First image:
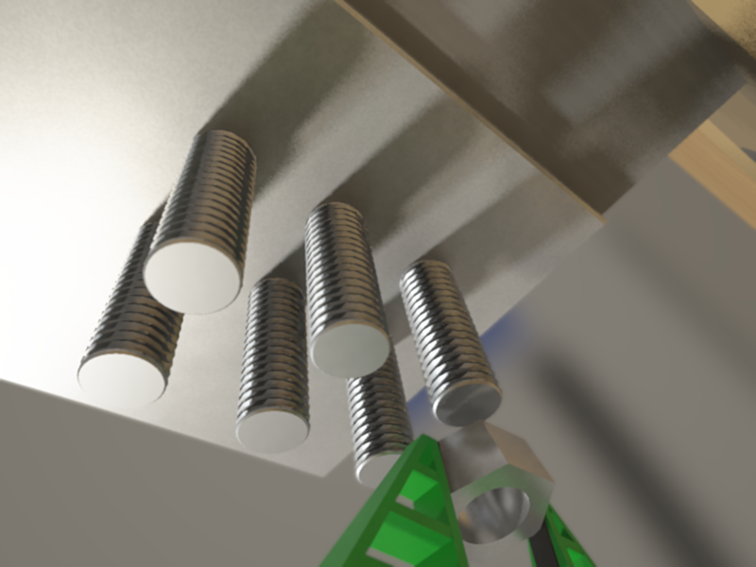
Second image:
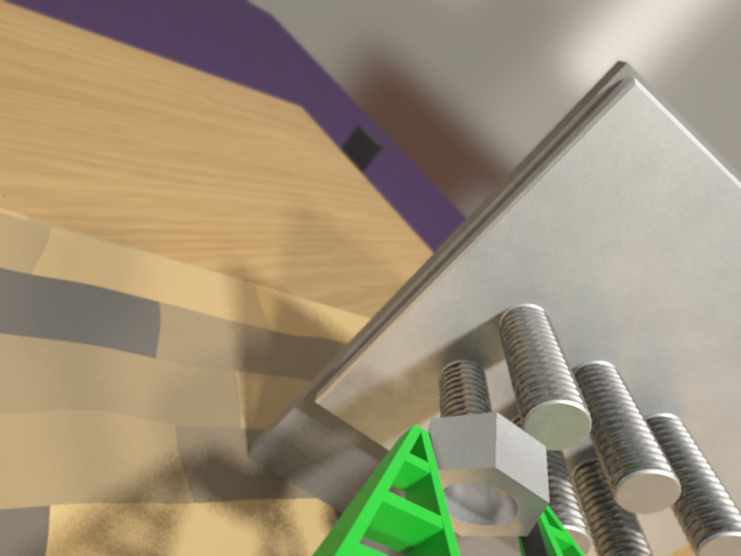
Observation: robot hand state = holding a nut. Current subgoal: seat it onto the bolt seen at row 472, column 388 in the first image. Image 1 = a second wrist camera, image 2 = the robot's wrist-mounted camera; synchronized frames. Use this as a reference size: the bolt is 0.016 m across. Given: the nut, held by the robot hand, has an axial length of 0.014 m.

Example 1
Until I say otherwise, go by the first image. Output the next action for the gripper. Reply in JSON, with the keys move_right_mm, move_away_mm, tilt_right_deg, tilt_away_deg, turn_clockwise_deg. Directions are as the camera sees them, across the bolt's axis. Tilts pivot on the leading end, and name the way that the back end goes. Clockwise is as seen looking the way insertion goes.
{"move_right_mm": -18.4, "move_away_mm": 1.1, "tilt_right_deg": -9, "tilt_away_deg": 9, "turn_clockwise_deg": 0}
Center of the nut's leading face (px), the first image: (467, 468)
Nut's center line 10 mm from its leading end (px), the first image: (486, 502)
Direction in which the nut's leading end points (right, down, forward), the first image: [-0.25, -0.44, 0.86]
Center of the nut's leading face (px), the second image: (480, 449)
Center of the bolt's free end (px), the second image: (557, 427)
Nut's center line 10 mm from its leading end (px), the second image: (478, 489)
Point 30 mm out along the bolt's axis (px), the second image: (596, 544)
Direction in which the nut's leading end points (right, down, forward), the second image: [0.21, -0.60, 0.77]
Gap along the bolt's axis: 0.41 cm
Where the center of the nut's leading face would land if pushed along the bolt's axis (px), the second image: (478, 436)
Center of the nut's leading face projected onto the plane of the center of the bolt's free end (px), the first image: (463, 453)
